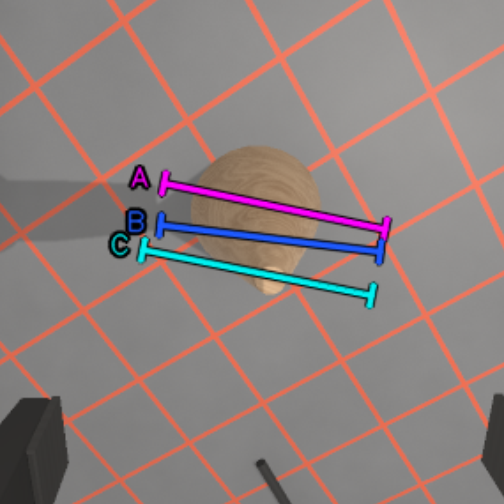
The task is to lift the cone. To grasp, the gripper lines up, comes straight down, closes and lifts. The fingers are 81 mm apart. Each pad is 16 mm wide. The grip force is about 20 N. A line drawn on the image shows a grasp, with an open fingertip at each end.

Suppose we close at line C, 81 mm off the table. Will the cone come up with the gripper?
Yes
